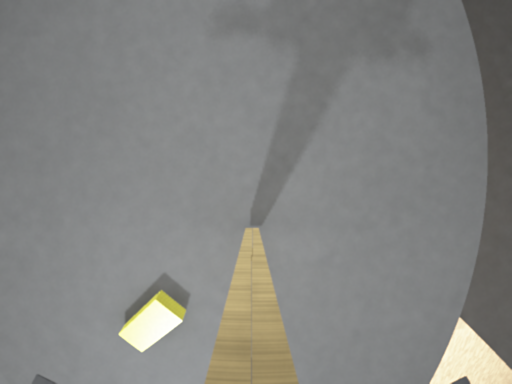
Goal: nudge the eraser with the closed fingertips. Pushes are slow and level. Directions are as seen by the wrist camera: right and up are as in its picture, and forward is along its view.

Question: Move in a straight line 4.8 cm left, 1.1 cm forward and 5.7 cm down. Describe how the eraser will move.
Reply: It slides, and turns clockwise by about 10° (seen from above).

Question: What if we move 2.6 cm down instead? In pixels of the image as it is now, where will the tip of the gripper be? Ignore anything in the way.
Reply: [252, 282]

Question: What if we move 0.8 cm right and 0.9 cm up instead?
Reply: [268, 214]
